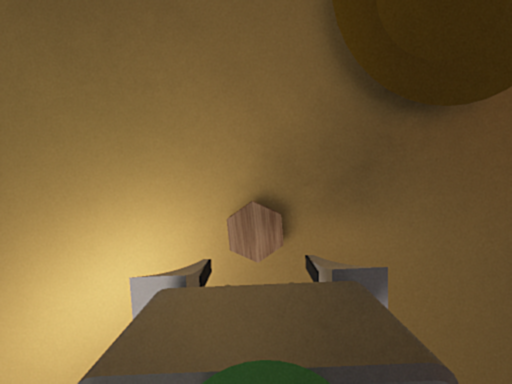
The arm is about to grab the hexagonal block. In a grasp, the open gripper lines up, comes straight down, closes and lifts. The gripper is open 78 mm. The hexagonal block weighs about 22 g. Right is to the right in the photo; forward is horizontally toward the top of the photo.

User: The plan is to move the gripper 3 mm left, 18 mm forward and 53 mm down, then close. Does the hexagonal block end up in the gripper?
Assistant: Yes

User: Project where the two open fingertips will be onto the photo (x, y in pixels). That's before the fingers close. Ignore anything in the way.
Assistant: (219, 228) and (289, 225)
